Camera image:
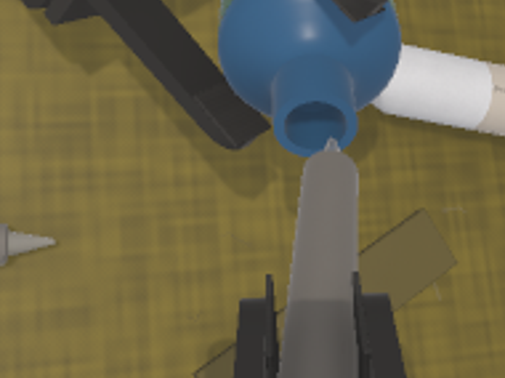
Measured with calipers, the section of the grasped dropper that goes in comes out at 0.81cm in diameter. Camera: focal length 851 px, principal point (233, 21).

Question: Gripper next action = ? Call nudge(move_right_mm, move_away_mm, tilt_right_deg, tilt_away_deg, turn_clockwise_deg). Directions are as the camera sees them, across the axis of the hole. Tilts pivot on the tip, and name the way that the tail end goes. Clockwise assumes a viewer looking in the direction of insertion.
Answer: nudge(-4.0, -4.9, 5, 13, 0)
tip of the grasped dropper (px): (332, 140)
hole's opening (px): (315, 126)
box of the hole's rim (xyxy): [283, 101, 346, 149]
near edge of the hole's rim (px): (312, 101)
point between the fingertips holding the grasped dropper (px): (315, 317)
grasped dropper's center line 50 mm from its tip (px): (324, 260)
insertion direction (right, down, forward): [0.03, -0.55, 0.83]
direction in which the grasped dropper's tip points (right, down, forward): [0.14, -0.36, 0.92]
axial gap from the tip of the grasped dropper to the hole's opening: 0.3 mm
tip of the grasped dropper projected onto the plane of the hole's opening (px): (332, 139)
